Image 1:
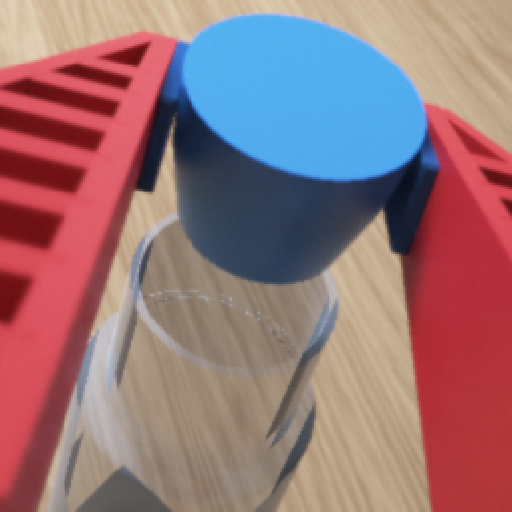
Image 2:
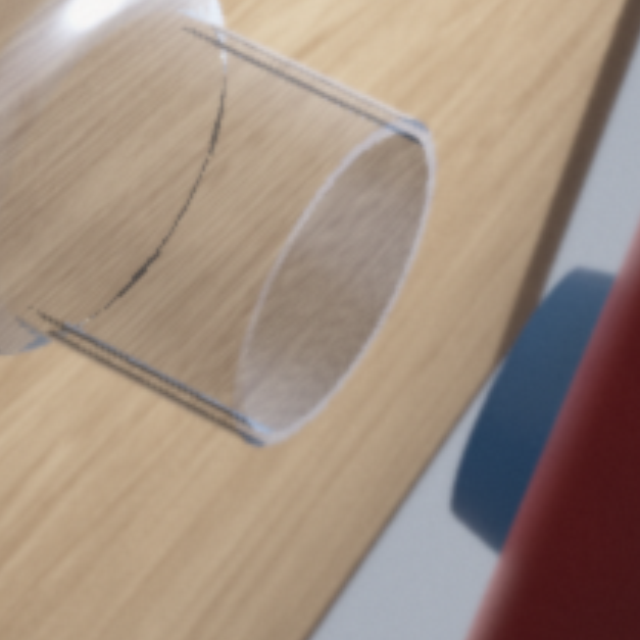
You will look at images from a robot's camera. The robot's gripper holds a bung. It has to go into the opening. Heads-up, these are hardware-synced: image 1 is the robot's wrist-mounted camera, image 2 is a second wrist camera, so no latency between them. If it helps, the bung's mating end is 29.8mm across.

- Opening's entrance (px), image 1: [236, 283]
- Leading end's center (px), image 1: [261, 214]
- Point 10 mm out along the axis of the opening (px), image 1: [251, 240]
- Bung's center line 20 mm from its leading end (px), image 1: [299, 106]
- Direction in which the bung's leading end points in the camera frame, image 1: [-0.26, 0.79, 0.56]
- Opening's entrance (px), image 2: [341, 284]
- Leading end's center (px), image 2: [522, 392]
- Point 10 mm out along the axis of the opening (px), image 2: [436, 332]
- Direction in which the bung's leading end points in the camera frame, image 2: [-0.89, -0.43, 0.14]
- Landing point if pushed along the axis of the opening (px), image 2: [318, 289]
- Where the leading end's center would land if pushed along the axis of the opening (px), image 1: [228, 307]

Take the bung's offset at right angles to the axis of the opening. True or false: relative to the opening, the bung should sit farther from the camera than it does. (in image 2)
True

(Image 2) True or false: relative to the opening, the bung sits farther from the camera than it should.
False

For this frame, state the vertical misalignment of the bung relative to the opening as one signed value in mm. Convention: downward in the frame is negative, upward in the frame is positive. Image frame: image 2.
-1 mm

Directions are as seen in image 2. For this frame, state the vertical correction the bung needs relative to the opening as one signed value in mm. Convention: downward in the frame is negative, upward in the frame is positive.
+1 mm
